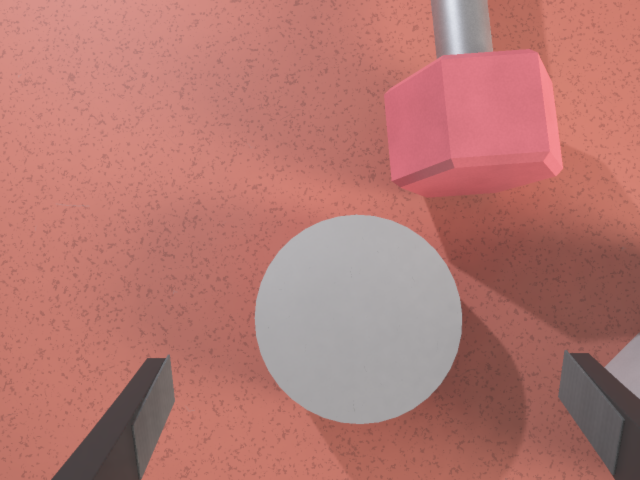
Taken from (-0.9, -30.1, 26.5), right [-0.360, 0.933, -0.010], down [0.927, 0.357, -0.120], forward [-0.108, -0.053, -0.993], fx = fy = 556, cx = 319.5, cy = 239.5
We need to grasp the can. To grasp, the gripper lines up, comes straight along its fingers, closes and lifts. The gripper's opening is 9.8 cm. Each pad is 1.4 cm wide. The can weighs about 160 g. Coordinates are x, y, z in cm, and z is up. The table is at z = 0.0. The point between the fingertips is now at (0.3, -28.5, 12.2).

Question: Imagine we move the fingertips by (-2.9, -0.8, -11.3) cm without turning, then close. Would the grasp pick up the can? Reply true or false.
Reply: true

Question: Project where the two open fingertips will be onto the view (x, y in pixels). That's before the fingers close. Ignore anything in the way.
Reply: (248, 281) and (461, 278)

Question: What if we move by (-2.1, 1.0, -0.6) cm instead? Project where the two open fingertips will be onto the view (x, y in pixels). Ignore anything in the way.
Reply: (243, 313) and (612, 309)

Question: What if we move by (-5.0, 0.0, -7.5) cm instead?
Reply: (273, 234) and (520, 230)

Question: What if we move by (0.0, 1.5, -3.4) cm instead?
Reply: (246, 381) and (561, 378)

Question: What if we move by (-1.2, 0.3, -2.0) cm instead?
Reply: (217, 332) and (555, 328)

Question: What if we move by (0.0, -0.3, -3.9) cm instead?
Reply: (197, 360) and (502, 357)

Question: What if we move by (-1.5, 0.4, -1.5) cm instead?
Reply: (219, 327) and (568, 323)

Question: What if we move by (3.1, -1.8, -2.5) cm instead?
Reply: (98, 444) and (433, 440)
